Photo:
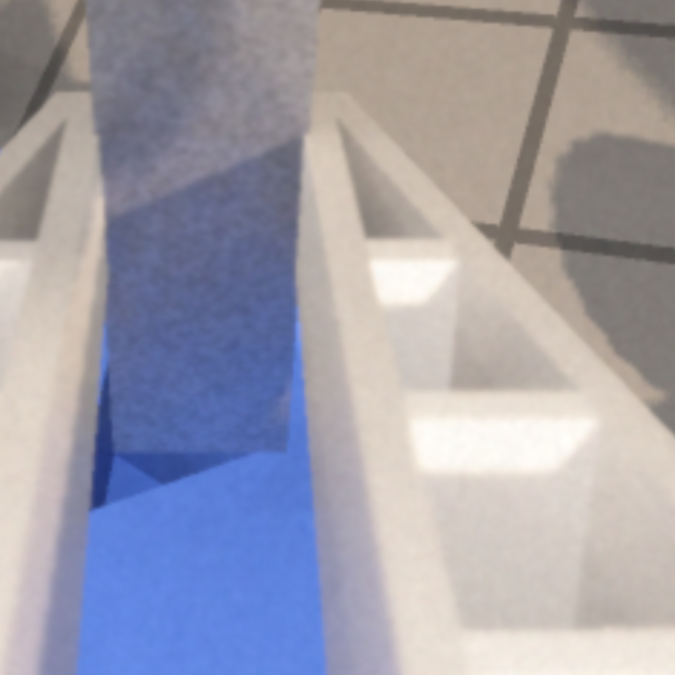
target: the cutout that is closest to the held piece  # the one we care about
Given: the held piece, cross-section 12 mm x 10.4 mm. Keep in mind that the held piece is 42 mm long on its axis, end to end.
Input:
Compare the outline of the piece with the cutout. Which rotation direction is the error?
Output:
Clockwise
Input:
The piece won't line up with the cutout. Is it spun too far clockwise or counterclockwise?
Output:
It's spun 23° too far clockwise.
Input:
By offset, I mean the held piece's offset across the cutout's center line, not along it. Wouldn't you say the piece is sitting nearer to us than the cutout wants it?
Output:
Yes
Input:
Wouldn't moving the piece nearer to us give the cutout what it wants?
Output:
No
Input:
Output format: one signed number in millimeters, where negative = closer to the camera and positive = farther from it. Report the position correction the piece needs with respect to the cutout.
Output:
4
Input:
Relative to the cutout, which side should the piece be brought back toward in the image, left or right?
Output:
Left
